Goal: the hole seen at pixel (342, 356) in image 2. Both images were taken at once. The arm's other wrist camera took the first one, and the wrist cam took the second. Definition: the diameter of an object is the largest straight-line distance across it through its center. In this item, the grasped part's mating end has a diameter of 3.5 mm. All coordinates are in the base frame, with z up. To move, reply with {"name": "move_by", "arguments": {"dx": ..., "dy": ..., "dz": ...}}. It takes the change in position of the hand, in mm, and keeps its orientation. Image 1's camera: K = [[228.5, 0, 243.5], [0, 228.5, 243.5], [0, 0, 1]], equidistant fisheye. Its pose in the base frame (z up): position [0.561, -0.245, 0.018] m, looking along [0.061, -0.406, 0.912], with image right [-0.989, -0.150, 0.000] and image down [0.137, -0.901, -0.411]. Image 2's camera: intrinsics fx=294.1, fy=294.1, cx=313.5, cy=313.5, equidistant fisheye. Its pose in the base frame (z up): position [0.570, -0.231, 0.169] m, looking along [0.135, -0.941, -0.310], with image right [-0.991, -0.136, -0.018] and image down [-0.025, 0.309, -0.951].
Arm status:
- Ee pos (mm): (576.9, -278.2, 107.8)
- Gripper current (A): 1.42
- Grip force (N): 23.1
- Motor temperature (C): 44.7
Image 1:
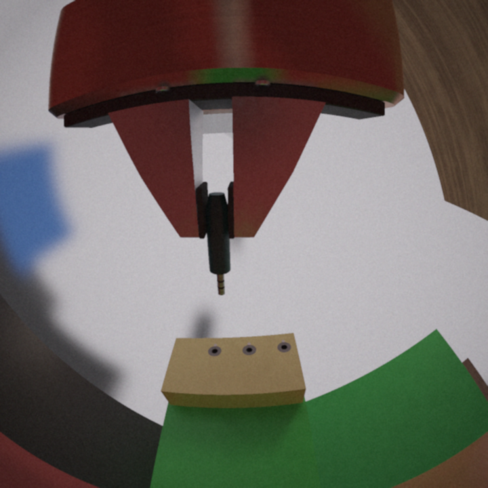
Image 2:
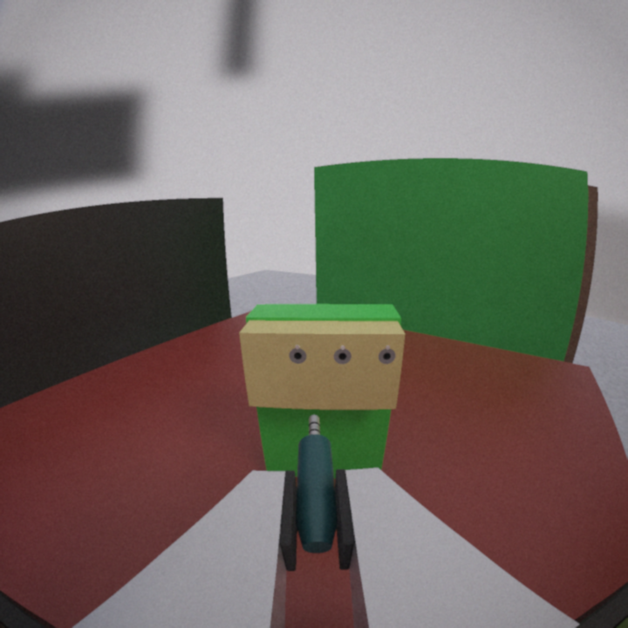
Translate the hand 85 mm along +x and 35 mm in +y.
{"name": "move_by", "arguments": {"dx": 85.0, "dy": 35.0, "dz": 0.0}}
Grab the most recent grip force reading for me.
23.1 N
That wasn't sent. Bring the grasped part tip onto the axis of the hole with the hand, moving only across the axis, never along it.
{"name": "move_by", "arguments": {"dx": -10.4, "dy": -0.7, "dz": 1.3}}
